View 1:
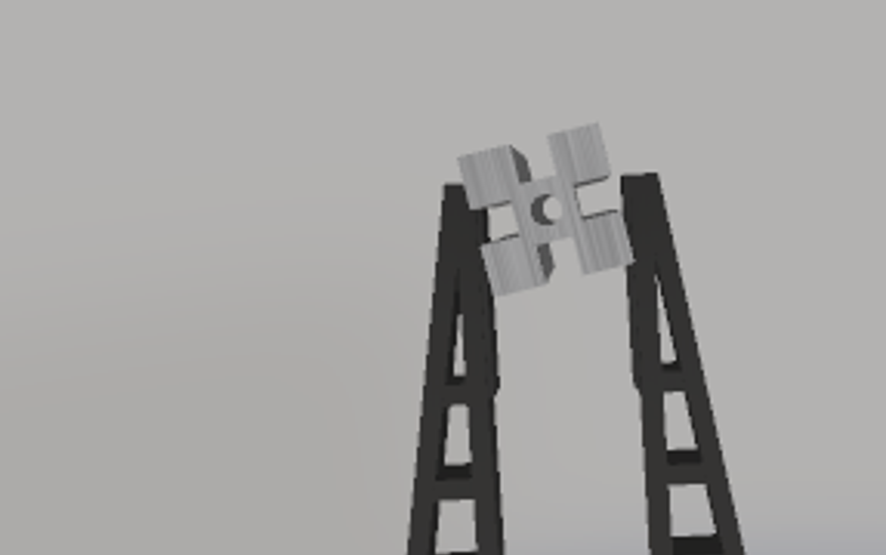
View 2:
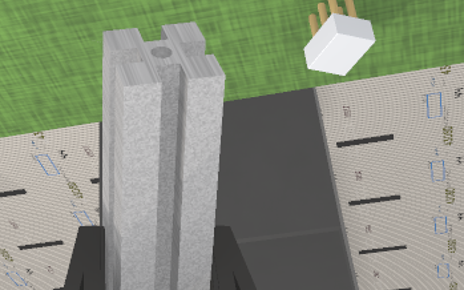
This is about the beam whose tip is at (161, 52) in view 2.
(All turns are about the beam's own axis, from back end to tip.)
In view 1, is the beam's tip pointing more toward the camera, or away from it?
Toward

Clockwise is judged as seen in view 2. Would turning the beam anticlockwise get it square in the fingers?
No
